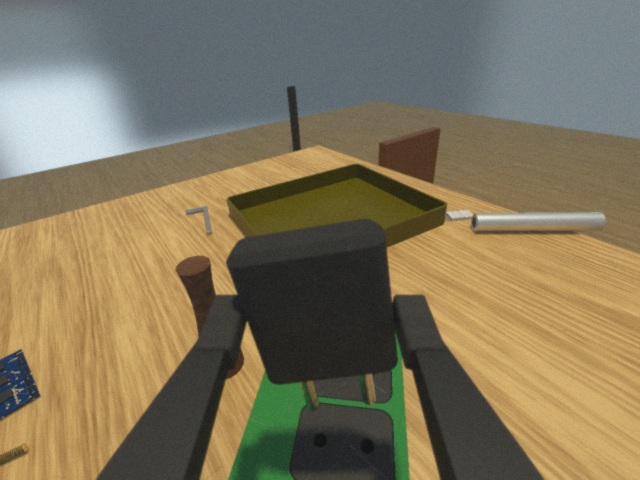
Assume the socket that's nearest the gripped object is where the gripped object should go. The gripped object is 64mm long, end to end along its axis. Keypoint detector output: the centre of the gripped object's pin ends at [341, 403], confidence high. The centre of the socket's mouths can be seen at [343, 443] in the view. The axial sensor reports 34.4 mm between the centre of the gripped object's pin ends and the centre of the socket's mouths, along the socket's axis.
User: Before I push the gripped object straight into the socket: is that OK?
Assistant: Not yet. Swing the gripped object's top 7.1 degrees to the right and 4.2 degrees nearer to the camera, pivoting on its bottom. Turn it 8.8 degrees clockwise, as seen from its top. Shift the gripped object 4.3 mm further from the camera. Then push it straight in.
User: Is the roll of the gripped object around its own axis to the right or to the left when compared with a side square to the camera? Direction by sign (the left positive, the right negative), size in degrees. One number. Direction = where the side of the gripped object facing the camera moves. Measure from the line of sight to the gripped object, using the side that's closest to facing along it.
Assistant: 8.9
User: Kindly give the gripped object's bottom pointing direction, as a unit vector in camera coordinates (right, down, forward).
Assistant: [0.18, 0.87, 0.46]
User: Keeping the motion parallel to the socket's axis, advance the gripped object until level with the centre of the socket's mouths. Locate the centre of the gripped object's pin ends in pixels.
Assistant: [343, 454]
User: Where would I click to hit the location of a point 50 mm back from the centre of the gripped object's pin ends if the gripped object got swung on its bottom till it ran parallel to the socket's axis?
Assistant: [336, 288]
